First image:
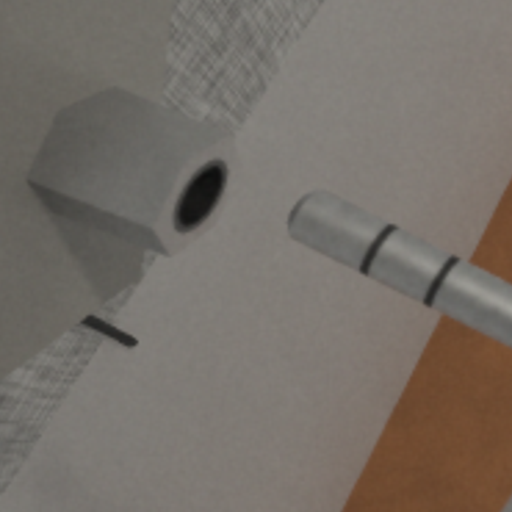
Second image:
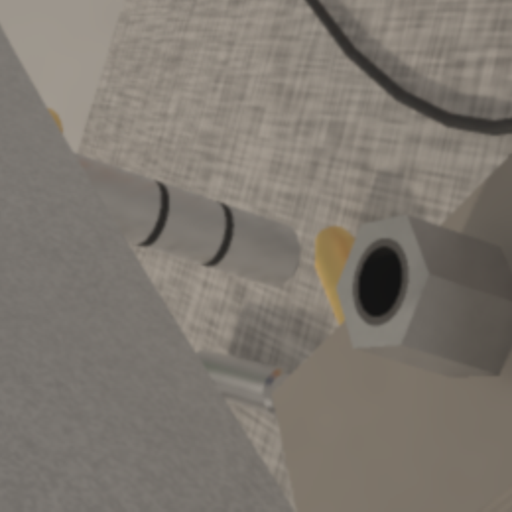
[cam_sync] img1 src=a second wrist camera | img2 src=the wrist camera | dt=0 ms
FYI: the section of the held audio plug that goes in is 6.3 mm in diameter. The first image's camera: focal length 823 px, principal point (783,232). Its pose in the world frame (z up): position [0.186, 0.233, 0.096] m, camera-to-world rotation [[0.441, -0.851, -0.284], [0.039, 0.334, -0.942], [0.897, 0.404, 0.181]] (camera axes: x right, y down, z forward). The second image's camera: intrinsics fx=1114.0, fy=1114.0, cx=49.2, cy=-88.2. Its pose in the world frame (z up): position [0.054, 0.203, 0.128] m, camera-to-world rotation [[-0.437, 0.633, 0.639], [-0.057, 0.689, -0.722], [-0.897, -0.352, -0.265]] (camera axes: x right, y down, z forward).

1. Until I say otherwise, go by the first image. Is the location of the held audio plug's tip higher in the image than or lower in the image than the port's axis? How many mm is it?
higher, 2.6 mm

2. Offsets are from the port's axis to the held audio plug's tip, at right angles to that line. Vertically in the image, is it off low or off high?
High

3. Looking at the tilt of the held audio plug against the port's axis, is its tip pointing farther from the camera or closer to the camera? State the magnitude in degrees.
0°

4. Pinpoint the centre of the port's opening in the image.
(201,196)

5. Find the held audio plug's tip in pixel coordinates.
(300,209)

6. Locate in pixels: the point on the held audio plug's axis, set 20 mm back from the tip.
(467,294)

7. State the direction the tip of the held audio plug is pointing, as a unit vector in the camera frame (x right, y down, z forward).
[-0.86, -0.48, -0.16]

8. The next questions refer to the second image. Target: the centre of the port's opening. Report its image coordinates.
(380,281)

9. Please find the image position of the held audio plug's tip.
(286,258)

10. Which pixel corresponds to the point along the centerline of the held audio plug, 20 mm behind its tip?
(120,204)

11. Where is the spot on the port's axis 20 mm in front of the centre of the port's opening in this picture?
(211,226)

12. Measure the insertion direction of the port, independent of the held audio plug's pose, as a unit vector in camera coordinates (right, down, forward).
[0.90, 0.35, 0.27]

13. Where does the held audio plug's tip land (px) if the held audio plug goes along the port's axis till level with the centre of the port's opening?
(363,282)

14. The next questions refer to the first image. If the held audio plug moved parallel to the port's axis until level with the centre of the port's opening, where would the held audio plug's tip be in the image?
(212,173)

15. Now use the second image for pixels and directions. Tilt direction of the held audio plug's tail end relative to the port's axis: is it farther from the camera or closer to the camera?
closer

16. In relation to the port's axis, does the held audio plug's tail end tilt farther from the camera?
no
